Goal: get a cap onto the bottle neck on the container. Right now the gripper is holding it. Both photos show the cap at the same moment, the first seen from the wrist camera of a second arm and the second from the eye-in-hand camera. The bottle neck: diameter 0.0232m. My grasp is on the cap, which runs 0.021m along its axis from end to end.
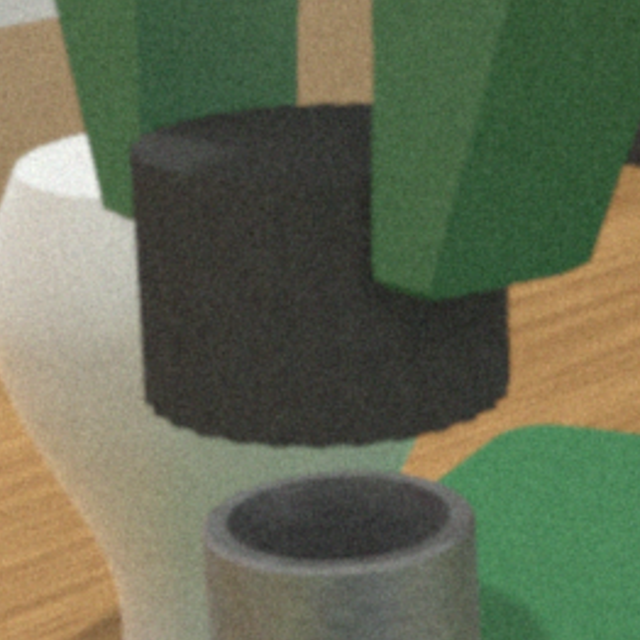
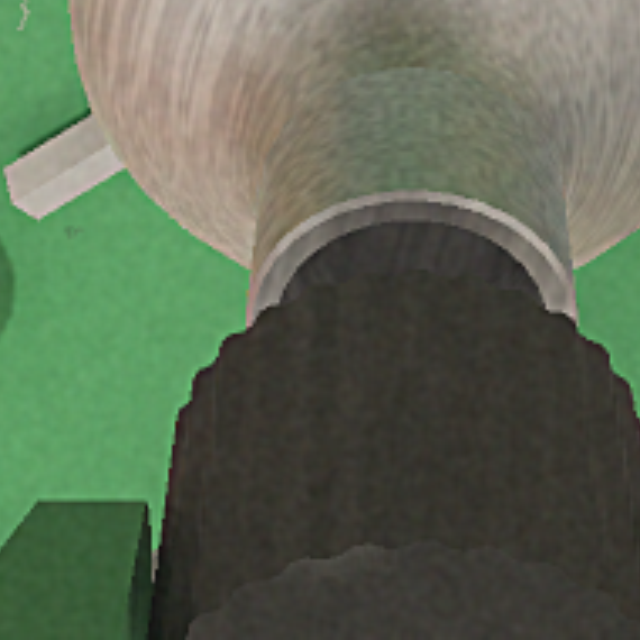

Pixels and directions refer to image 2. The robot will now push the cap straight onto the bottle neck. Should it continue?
Yes. It's lined up and straight, so slide it straight on.
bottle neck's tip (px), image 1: (337, 516)
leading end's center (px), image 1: (326, 386)
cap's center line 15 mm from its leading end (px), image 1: (320, 210)
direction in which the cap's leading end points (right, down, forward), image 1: [0.05, 0.95, 0.30]
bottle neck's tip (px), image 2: (411, 330)
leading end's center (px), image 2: (408, 461)
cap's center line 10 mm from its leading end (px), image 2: (411, 588)
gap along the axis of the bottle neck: 12 mm
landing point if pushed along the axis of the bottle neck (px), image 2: (409, 333)
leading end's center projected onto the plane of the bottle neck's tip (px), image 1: (334, 516)
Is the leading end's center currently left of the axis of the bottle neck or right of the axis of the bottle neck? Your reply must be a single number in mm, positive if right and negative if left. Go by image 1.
0
